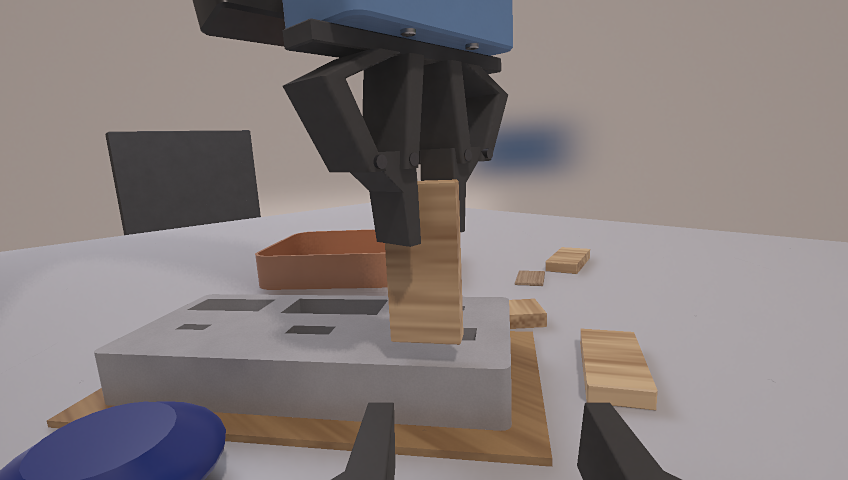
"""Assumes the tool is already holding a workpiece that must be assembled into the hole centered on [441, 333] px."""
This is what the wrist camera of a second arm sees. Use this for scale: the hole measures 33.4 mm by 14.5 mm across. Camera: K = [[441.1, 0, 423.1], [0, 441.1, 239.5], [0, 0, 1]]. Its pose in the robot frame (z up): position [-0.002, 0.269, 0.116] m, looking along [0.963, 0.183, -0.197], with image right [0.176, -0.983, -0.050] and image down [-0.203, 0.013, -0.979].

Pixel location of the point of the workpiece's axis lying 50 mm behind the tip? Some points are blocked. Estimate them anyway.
[421, 219]

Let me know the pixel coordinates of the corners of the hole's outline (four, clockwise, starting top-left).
[409, 326], [477, 328], [475, 340], [403, 338]

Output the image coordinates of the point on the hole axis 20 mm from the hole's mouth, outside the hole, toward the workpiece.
[439, 293]

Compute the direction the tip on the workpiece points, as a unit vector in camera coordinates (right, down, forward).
[0.05, 0.98, 0.18]

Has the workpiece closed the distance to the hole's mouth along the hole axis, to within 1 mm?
no

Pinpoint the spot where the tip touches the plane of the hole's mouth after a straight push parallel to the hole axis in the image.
[428, 360]

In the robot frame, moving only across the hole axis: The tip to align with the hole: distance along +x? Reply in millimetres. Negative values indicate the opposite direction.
27.7

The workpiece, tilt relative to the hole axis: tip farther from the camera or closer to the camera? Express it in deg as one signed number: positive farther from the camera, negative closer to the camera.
-1

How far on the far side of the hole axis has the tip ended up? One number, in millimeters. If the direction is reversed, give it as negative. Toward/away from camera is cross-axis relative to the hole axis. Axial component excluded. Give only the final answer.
-27.0

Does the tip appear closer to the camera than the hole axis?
yes

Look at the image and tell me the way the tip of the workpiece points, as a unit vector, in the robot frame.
[-0.02, 0.00, -1.00]

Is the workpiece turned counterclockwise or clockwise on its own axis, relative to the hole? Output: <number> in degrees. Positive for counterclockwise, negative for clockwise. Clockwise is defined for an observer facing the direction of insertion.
-2

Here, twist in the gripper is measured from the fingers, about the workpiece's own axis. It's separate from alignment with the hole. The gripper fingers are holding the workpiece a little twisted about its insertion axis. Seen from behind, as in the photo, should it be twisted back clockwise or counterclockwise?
Clockwise

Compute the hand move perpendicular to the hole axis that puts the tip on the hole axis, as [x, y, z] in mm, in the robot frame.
[27.7, -1.3, 0.0]

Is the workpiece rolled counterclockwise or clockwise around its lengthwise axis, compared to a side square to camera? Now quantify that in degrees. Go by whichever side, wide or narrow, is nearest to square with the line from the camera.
clockwise, 12°

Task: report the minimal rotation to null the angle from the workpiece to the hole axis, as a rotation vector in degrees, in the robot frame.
[0, -1, 0]
